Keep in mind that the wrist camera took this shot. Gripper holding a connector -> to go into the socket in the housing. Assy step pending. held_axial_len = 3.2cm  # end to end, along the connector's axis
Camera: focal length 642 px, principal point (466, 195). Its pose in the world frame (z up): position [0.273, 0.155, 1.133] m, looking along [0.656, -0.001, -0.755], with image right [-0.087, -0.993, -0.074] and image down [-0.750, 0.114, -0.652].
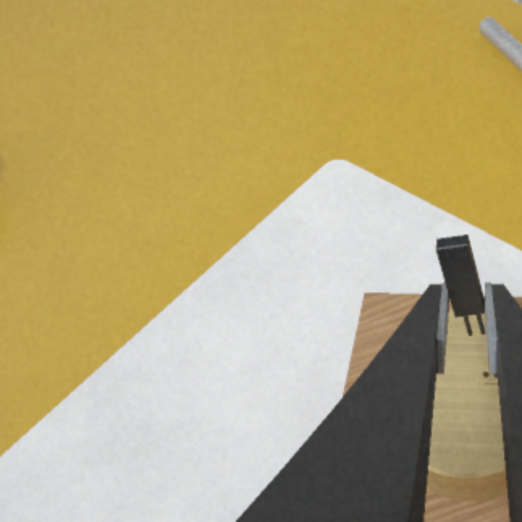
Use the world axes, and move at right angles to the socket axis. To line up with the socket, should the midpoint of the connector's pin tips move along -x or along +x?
+x

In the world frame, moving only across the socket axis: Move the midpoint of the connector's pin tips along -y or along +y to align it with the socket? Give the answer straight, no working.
-y

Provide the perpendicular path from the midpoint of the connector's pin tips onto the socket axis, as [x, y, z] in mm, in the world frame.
[2.5, -3.0, 0.0]

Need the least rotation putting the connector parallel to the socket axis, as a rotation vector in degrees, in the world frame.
[6, -16, 0]

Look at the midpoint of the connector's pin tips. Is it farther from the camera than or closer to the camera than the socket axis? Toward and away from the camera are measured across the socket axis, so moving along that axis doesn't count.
closer

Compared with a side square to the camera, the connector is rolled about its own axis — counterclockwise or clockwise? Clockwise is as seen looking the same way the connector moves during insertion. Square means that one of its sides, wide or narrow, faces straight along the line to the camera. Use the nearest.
clockwise

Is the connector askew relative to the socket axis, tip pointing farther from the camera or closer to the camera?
closer

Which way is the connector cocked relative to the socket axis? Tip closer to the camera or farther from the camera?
closer

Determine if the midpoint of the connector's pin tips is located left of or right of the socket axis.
left

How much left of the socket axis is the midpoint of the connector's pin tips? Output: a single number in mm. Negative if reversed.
3.0

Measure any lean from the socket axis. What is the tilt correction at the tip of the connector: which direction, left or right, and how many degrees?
Left, 6°

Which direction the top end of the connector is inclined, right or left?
It is inclined to the left.

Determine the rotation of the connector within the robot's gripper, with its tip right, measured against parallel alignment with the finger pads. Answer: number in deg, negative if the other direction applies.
12
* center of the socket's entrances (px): (491, 374)
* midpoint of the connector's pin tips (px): (476, 333)
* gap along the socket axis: 31.0 mm
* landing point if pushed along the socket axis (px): (483, 383)
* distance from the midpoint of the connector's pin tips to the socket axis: 3.9 mm
